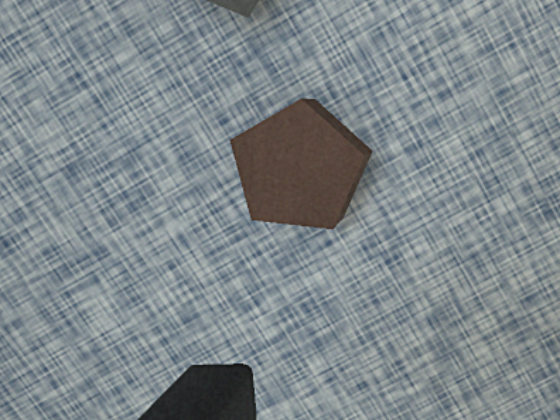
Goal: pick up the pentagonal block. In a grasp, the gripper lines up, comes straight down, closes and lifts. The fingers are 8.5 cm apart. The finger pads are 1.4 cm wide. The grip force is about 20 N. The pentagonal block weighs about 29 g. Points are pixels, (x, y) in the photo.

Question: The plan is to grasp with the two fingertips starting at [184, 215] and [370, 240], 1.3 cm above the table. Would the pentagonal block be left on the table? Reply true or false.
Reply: true
